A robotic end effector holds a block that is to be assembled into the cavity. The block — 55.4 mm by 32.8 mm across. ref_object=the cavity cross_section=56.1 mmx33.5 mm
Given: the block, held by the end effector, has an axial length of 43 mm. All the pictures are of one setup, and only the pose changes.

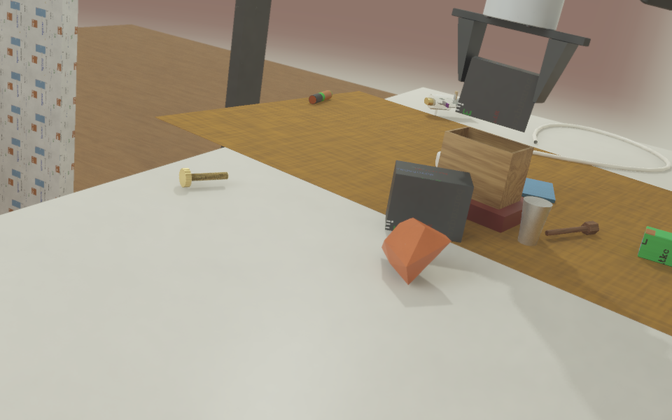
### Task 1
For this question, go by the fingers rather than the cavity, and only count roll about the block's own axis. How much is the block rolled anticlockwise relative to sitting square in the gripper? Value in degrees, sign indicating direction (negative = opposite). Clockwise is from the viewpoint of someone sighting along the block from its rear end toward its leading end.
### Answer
24
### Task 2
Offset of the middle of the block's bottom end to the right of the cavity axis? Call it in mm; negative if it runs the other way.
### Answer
-3
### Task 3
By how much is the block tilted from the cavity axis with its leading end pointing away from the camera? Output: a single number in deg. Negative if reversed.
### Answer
-5

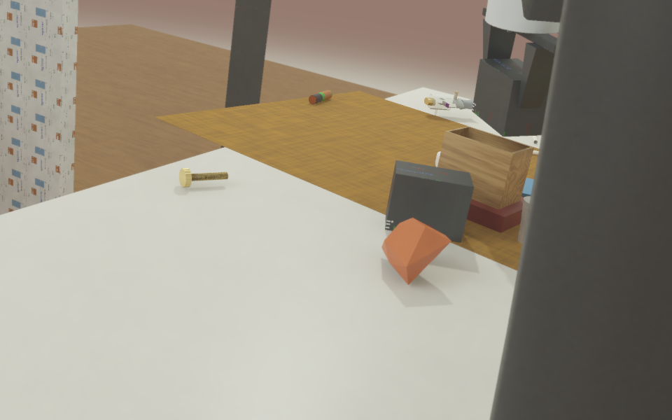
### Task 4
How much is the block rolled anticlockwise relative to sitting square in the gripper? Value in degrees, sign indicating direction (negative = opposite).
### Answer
0
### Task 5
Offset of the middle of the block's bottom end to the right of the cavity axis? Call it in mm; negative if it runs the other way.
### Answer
9
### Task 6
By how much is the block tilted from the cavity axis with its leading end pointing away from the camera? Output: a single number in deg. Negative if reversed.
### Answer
7

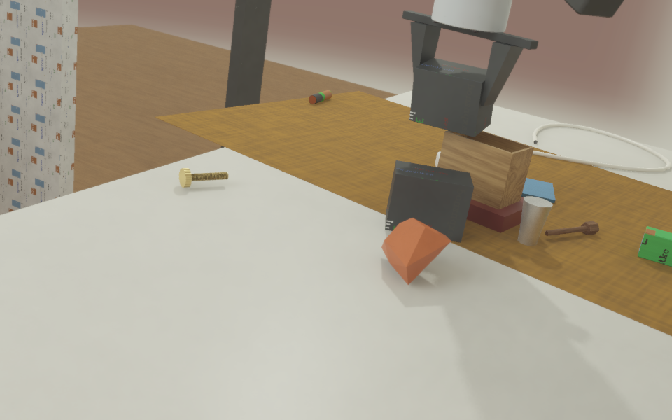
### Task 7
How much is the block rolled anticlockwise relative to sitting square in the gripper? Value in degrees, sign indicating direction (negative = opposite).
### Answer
8
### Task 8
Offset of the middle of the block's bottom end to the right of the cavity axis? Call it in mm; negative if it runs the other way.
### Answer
-33
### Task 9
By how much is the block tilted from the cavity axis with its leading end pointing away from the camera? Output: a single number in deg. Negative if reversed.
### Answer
8

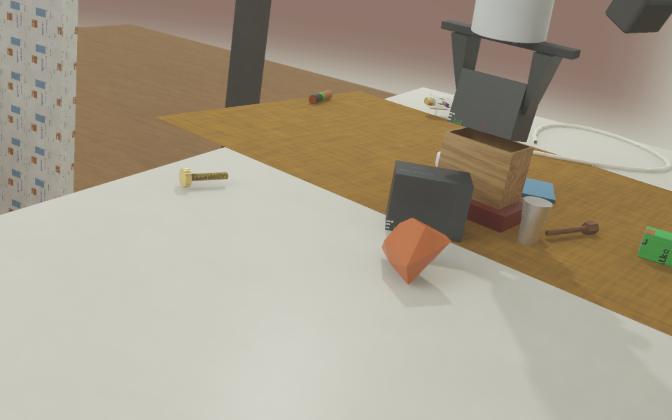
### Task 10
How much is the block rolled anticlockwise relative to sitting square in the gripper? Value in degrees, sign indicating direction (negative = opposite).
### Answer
0
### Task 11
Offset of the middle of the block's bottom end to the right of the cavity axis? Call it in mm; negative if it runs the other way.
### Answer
-3
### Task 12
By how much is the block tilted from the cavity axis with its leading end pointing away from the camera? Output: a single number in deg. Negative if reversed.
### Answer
-10

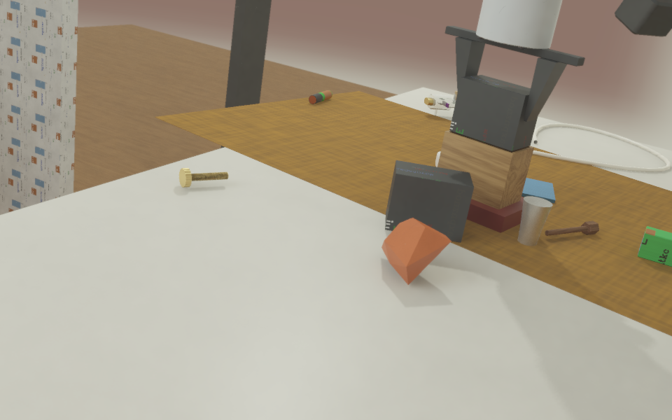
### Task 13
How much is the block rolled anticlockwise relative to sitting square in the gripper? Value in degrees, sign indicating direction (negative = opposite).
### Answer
0
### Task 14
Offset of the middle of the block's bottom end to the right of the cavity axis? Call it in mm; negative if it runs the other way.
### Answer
0
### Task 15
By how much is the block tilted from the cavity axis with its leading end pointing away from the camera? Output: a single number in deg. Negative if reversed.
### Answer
0

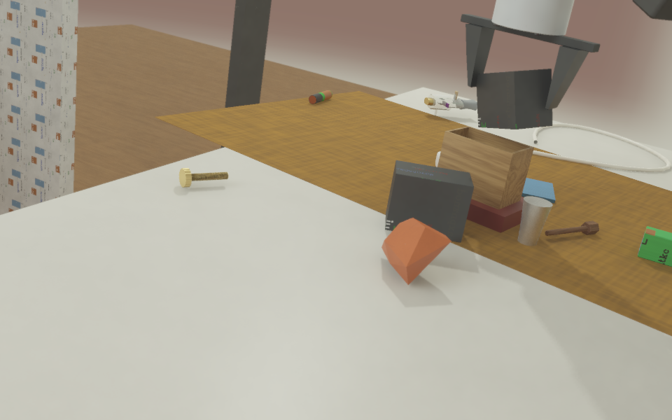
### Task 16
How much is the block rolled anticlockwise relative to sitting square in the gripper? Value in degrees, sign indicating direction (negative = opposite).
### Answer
-32
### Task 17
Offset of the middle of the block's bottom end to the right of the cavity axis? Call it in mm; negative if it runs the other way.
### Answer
16
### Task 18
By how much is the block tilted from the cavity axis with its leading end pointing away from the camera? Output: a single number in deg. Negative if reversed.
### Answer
-8

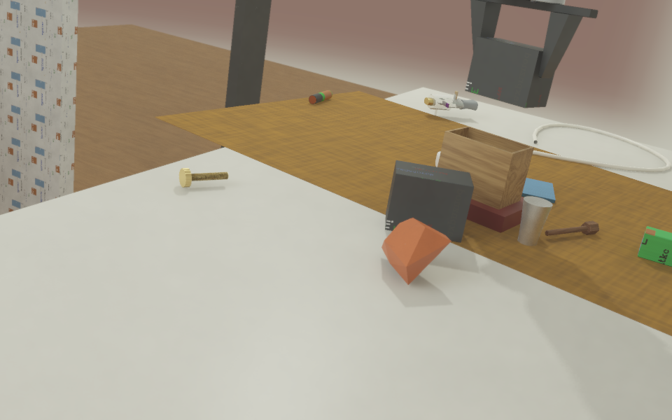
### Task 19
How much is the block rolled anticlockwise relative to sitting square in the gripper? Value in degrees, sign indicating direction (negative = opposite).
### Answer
0
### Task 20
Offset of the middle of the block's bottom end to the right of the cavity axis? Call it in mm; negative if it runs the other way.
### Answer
4
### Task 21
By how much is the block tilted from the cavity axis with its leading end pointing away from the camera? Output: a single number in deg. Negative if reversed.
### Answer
-3

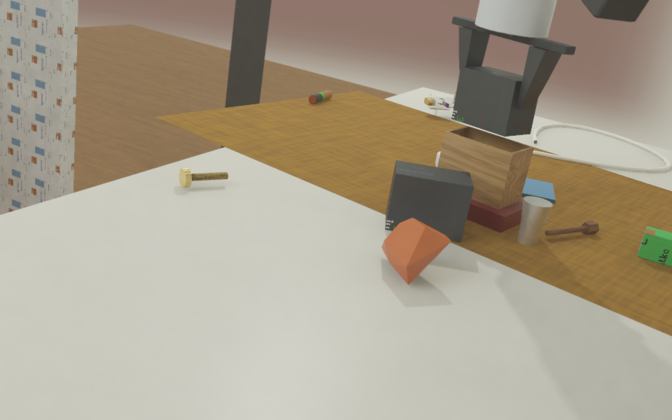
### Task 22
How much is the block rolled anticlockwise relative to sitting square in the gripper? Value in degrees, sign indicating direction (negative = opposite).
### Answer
0
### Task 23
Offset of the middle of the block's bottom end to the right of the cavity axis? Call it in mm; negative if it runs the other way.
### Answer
-2
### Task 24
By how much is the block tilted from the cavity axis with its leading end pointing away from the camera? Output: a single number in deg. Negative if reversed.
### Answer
-1
